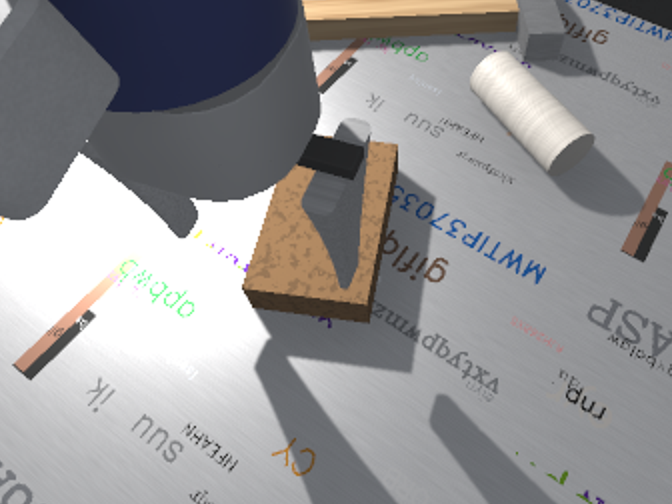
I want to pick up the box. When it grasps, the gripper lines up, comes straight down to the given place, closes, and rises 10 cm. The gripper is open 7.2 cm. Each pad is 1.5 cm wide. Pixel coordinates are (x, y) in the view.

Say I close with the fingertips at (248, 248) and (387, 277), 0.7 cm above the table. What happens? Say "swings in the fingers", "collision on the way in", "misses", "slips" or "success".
success
